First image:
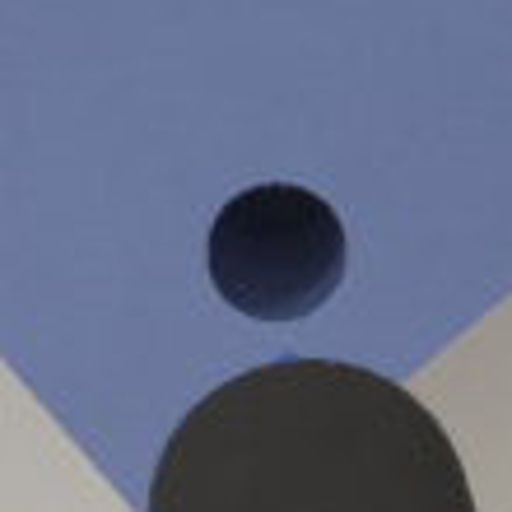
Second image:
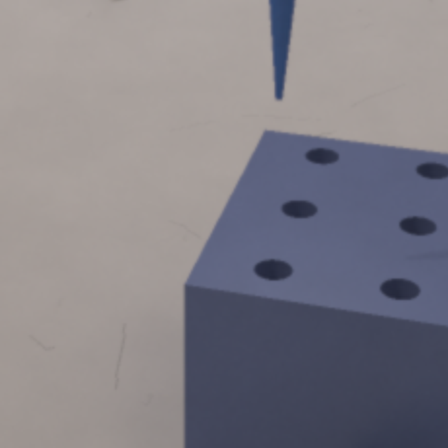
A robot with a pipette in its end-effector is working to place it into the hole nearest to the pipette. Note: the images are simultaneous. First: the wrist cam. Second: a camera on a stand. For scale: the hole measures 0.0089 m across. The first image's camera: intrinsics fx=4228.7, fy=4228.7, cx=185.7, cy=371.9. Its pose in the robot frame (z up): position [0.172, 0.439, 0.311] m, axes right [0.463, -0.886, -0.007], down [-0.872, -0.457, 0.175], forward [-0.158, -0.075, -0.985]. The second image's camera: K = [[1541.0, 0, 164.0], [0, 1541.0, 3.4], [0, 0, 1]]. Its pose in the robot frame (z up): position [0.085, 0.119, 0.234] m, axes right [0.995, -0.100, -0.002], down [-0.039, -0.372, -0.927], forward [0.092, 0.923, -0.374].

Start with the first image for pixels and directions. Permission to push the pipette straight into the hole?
Yes. It's lined up and straight, so guide it straight in.
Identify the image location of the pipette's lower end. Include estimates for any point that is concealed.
(288, 366)
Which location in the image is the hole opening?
(276, 252)
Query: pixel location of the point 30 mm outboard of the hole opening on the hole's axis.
(284, 331)
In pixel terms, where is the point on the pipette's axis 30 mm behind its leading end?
(303, 478)
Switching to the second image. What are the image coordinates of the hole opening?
(273, 269)
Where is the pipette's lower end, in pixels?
(278, 99)
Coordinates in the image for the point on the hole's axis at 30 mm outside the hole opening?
(276, 152)
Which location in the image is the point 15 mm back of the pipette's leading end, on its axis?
(281, 35)
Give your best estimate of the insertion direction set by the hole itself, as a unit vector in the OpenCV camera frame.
[0.00, 0.93, 0.37]
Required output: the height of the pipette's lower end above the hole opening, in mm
42.8 mm
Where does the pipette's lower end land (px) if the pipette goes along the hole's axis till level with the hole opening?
(274, 269)
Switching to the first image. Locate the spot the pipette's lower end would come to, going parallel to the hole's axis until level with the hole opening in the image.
(276, 248)
